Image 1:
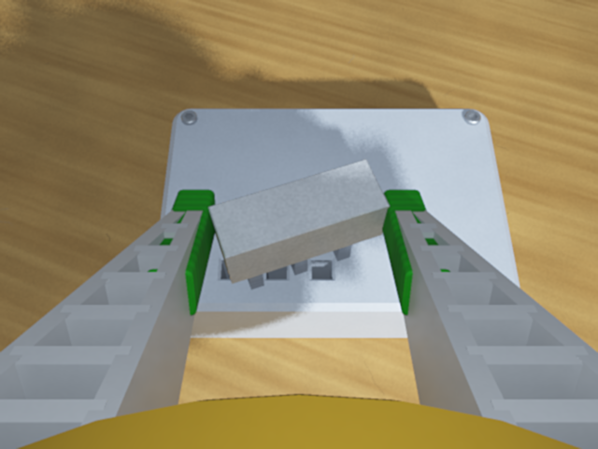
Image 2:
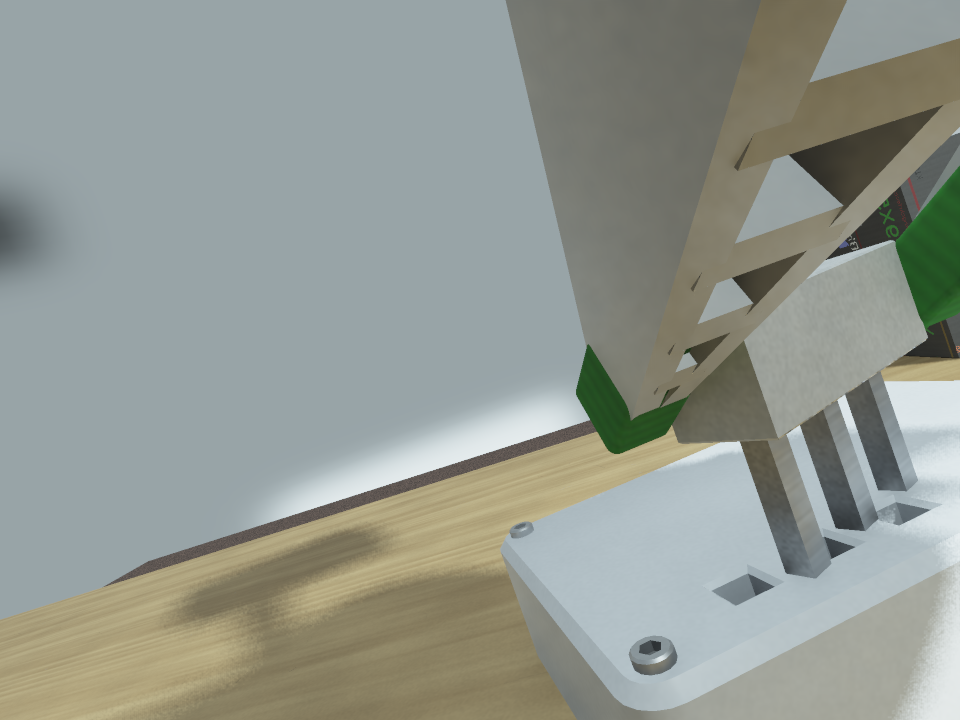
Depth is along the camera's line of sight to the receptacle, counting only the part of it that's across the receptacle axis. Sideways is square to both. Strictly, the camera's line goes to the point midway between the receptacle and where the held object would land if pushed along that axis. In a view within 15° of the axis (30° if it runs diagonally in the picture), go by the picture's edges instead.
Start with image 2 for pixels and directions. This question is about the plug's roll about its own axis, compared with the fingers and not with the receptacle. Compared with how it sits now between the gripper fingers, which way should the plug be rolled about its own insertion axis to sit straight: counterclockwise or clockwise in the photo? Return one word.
clockwise
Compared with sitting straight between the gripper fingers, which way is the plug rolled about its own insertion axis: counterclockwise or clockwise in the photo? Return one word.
counterclockwise
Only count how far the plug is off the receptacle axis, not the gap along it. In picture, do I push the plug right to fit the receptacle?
No
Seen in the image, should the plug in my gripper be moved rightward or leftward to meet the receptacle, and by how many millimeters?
Leftward, 4.7 mm
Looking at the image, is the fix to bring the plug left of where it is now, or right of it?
The fix is to bring it left.
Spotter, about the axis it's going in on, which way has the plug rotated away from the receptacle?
Counterclockwise
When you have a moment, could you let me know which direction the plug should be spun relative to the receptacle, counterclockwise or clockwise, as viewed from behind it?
Clockwise
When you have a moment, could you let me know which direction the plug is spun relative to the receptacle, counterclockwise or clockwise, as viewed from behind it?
Counterclockwise
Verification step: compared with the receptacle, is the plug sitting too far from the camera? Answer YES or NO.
YES
